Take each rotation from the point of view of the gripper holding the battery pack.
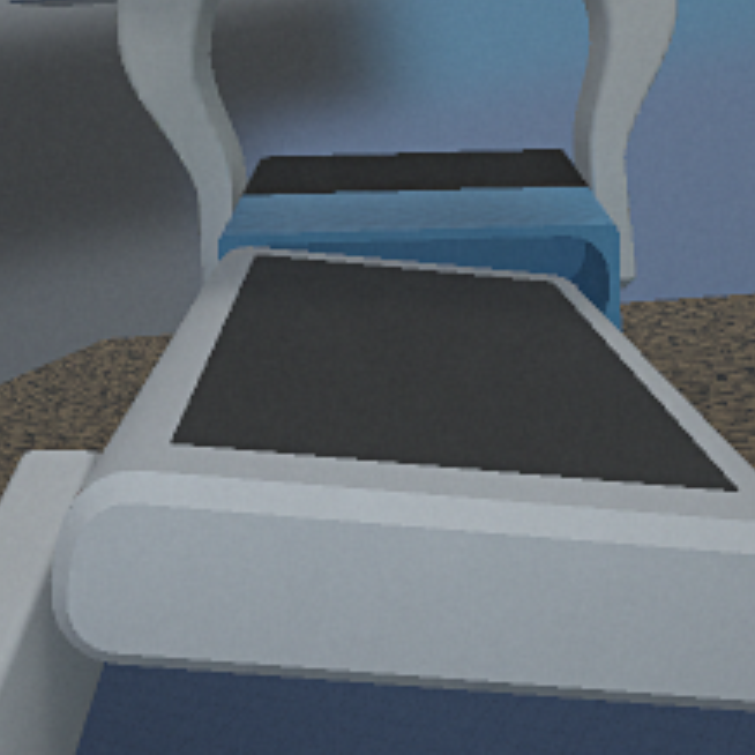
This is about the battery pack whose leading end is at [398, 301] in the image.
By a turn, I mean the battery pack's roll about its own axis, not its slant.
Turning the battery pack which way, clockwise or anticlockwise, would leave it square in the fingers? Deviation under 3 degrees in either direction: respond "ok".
Anticlockwise
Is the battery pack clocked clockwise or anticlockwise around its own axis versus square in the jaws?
Clockwise
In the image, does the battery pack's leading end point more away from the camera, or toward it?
Away
